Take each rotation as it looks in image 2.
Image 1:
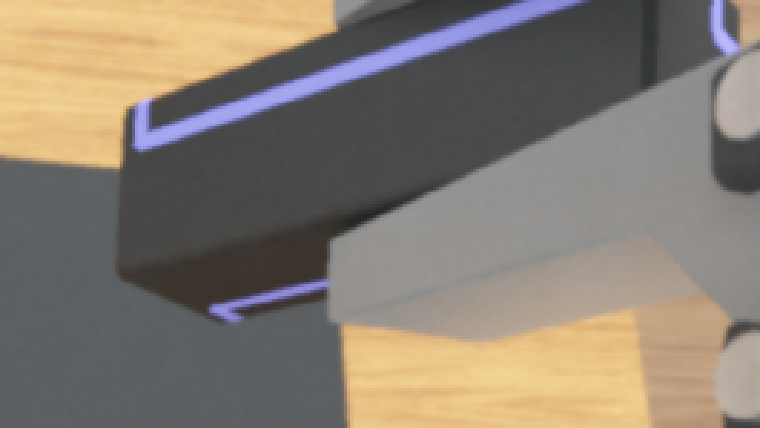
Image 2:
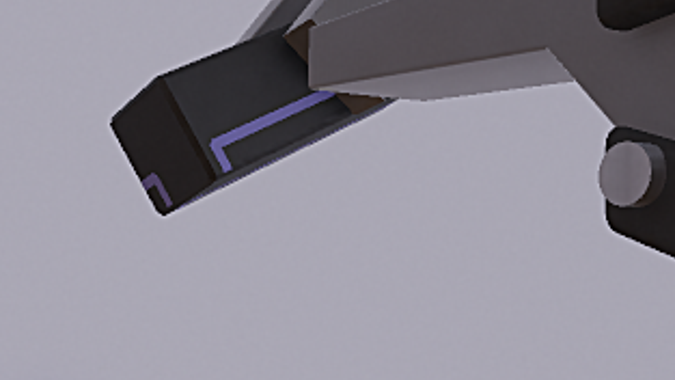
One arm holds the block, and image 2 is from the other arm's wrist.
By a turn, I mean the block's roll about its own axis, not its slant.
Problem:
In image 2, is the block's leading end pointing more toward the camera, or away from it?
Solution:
toward
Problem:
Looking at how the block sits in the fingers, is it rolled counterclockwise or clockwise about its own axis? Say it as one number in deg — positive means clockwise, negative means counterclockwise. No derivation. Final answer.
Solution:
-5
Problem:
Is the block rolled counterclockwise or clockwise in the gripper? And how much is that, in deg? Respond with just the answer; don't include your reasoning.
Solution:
5° counterclockwise
